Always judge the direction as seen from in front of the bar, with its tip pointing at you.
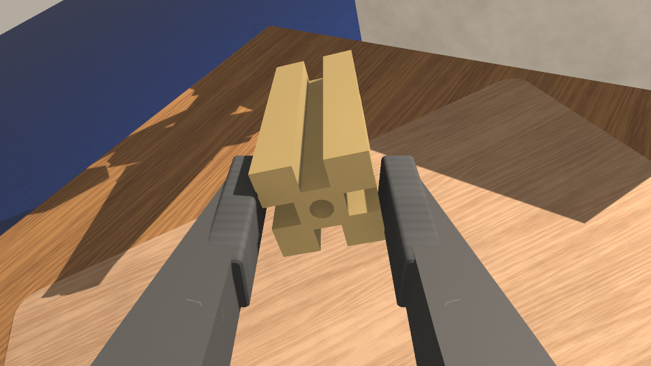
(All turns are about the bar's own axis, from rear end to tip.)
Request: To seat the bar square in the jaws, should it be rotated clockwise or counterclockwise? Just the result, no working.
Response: Counterclockwise
